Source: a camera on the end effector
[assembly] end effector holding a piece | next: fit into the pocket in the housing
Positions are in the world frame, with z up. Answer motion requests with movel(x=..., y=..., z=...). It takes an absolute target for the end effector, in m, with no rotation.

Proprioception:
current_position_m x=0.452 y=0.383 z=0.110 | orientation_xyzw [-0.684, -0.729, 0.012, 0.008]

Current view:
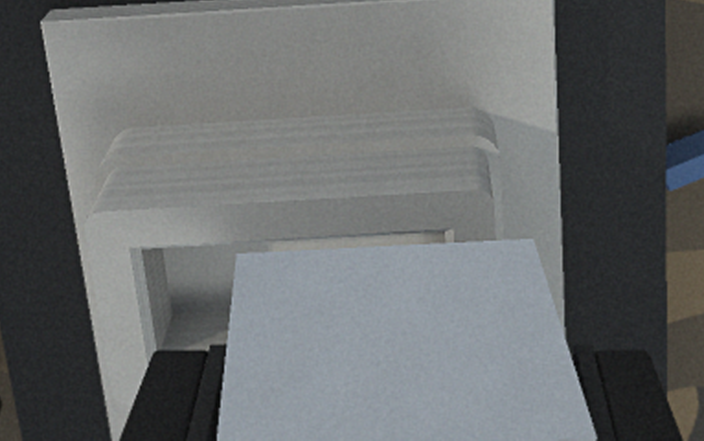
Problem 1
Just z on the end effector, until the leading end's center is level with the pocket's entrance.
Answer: movel(x=0.452, y=0.383, z=0.098)
